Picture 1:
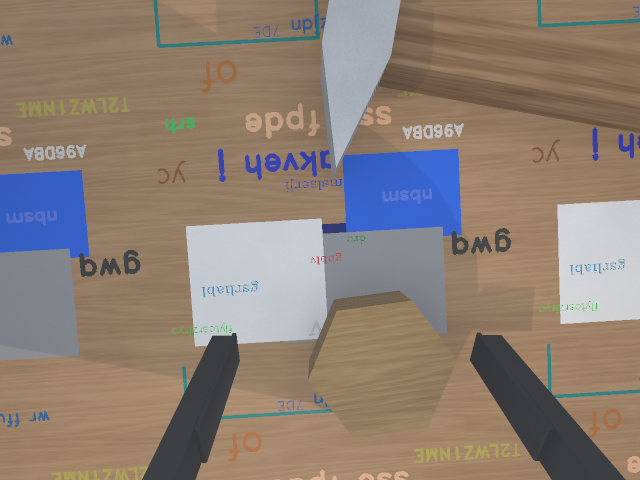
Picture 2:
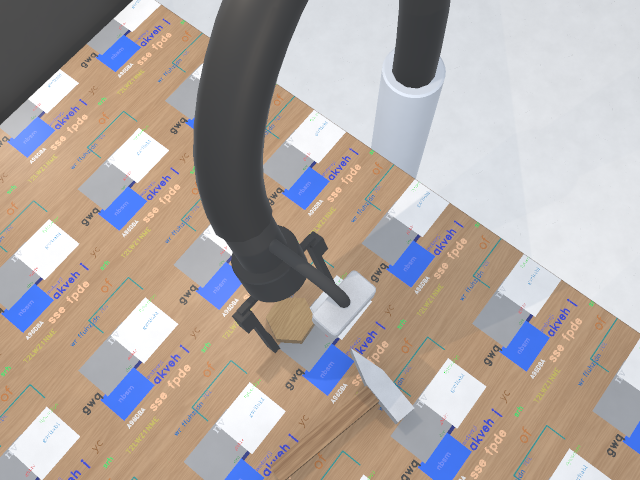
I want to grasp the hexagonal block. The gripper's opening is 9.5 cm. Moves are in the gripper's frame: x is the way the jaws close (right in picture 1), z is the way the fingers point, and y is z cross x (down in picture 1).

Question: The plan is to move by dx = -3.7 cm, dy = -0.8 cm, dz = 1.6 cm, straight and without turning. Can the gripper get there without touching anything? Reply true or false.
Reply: false

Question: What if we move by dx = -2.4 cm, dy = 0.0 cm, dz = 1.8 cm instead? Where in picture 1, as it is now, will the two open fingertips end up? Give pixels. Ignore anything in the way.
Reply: (195, 318) and (400, 317)

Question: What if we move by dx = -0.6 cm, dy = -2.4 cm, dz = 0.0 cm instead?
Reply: (214, 297) and (468, 297)

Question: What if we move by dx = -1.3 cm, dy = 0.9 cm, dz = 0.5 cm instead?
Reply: (213, 355) and (432, 355)

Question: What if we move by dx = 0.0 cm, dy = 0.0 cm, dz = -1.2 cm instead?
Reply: (229, 371) and (489, 370)

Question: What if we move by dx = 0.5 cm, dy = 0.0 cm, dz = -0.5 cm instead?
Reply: (248, 356) and (492, 355)
